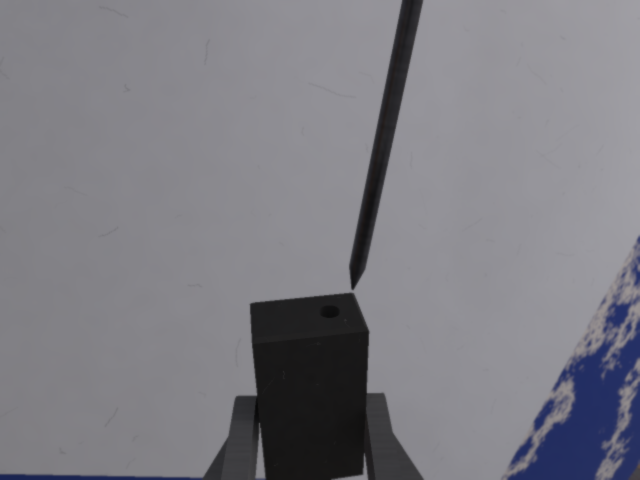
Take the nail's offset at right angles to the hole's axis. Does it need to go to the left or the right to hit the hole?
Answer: left
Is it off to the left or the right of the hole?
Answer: right
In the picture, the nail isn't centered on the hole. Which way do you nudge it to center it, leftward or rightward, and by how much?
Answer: Leftward, 4 mm
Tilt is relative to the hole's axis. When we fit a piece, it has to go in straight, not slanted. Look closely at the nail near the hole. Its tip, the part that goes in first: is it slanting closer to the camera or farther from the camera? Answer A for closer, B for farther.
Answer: A
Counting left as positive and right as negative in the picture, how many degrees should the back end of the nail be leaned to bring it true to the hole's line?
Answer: 10°
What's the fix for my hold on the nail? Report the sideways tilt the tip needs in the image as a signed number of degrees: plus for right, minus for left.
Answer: 10°
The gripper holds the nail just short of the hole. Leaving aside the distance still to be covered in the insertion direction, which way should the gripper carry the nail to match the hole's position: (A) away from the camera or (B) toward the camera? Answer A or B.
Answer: B
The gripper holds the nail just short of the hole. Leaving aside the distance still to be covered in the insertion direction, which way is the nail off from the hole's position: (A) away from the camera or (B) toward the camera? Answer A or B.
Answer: A
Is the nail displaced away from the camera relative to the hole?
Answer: Yes
